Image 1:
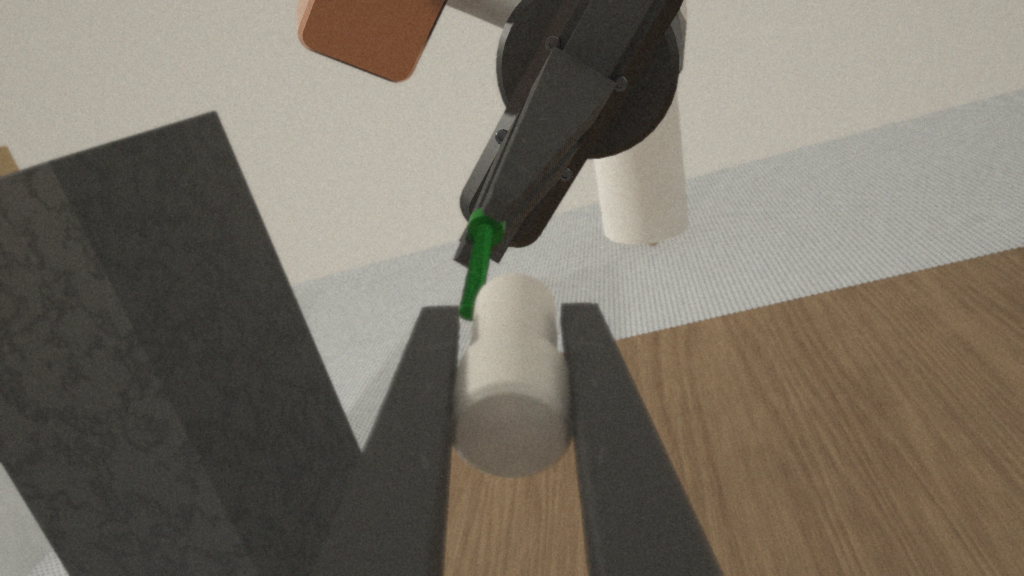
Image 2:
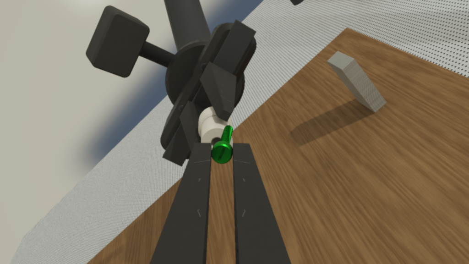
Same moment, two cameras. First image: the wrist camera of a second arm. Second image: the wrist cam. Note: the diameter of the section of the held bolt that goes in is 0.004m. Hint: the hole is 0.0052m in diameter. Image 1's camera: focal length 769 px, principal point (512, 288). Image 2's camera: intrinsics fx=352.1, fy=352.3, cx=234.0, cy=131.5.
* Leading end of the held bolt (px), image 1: (469, 313)
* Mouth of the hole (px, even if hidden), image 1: (515, 308)
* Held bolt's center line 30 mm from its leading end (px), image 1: (487, 222)
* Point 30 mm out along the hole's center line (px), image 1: (518, 235)
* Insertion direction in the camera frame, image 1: [-0.02, 0.49, -0.87]
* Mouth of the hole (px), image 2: (217, 143)
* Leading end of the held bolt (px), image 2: (228, 129)
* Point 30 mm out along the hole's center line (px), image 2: (220, 171)
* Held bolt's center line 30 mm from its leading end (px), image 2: (221, 154)
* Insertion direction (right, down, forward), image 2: [-0.08, -0.31, 0.95]
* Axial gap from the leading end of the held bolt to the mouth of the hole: 0 mm
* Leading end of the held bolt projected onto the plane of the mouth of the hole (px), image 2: (228, 128)
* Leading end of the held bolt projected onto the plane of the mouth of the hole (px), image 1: (468, 314)
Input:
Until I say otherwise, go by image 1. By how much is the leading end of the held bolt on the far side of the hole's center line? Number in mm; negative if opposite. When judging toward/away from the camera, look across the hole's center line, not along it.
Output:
+2
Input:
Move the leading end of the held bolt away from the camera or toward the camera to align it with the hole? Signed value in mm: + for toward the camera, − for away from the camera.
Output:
+2
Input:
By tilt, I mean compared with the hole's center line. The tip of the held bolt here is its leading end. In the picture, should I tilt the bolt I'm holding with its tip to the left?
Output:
No
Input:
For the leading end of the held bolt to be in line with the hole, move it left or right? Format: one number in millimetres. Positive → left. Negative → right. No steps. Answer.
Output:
-8
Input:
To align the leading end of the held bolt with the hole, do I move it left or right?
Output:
Right
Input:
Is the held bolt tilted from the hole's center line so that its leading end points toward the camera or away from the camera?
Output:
Away
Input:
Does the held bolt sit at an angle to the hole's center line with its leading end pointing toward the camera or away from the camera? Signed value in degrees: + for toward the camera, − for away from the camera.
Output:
-8.1
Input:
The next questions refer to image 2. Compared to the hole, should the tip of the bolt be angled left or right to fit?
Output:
Left.
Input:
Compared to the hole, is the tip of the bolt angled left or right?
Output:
Right.
